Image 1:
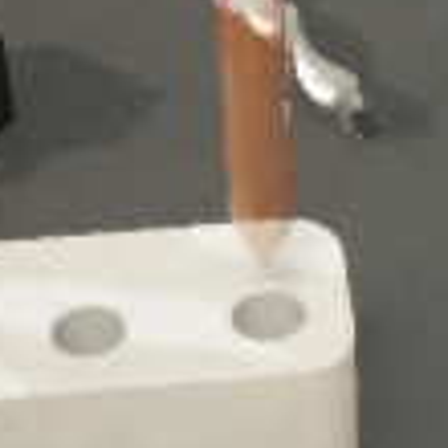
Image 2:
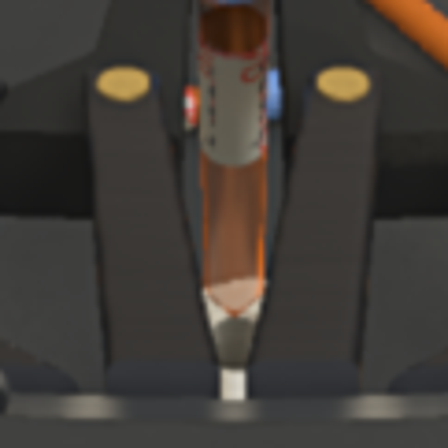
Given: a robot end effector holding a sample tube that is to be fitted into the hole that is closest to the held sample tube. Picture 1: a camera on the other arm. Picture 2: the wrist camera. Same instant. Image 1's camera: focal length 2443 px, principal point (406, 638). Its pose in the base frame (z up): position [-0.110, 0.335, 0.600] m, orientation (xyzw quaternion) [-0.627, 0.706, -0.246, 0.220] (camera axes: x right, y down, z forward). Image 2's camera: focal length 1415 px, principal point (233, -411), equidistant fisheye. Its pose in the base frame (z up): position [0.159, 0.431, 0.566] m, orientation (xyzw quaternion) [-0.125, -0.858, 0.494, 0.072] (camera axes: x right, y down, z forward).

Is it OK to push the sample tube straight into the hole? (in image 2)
Yes. It's lined up and straight, so guide it straight in.
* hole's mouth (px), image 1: (267, 311)
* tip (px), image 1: (265, 258)
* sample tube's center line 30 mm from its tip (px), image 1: (253, 72)
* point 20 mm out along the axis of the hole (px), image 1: (260, 196)
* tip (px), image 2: (234, 311)
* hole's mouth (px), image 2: (236, 341)
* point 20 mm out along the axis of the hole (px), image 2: (237, 272)
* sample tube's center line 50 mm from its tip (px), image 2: (233, 98)
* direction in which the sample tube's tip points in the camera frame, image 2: [0.00, 0.86, 0.50]
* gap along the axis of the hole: 9.1 mm
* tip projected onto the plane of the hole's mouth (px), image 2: (234, 341)
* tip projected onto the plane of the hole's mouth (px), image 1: (268, 309)
